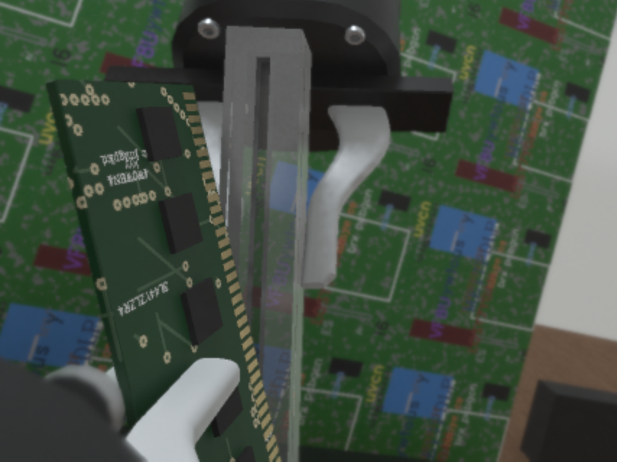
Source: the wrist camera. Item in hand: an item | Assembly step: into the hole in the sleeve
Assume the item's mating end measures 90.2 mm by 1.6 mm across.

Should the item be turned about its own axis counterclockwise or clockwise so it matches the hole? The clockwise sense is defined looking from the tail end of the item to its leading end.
clockwise
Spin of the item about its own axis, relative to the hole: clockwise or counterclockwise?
counterclockwise
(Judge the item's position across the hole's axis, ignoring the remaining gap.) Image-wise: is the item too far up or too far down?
Too far down
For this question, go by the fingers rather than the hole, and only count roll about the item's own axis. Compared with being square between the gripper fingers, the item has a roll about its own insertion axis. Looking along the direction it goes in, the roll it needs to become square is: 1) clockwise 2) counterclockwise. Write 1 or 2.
1
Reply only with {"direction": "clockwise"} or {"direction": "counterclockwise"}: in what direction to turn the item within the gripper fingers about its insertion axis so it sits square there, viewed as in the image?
{"direction": "clockwise"}
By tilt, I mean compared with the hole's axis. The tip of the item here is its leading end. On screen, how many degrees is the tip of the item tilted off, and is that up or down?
8°, up
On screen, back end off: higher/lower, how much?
Lower, 8°
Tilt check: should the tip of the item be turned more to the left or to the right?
left
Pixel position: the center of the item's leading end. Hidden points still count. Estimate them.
[247, 334]
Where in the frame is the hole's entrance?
[253, 296]
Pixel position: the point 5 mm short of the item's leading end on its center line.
[234, 345]
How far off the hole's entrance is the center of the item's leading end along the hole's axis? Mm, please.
Hard to tell when looking along the axis: about 0 to 12 mm. A look from the side would help.
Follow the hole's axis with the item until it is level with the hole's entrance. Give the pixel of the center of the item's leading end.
[253, 326]
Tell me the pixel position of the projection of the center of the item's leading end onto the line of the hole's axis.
[248, 301]
